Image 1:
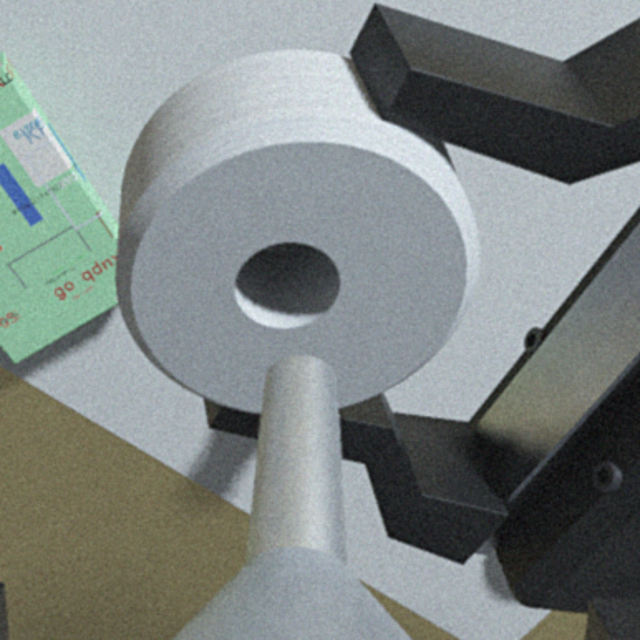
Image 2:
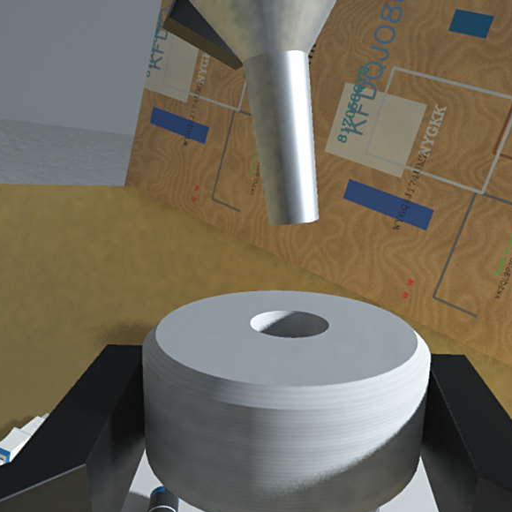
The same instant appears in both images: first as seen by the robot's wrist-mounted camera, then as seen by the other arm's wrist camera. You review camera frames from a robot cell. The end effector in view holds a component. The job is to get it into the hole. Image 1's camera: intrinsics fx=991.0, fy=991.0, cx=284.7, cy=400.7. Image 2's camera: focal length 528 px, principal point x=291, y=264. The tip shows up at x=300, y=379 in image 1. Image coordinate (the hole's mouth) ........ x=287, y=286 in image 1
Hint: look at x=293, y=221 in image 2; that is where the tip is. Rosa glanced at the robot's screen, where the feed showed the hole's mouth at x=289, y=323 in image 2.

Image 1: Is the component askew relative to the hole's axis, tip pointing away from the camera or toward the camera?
toward
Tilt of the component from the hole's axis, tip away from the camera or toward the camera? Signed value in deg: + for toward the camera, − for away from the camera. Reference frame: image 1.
6
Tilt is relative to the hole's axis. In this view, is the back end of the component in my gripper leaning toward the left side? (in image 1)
Yes
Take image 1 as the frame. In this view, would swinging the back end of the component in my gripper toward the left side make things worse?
Yes
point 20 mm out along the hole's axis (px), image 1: x=303, y=399
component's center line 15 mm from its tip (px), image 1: x=298, y=493
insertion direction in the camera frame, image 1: [-0.08, -0.68, 0.73]
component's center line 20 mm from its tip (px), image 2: x=278, y=88
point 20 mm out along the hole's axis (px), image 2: x=294, y=201
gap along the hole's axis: 16.9 mm
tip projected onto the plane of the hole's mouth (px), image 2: x=290, y=323
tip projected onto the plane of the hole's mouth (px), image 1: x=287, y=286
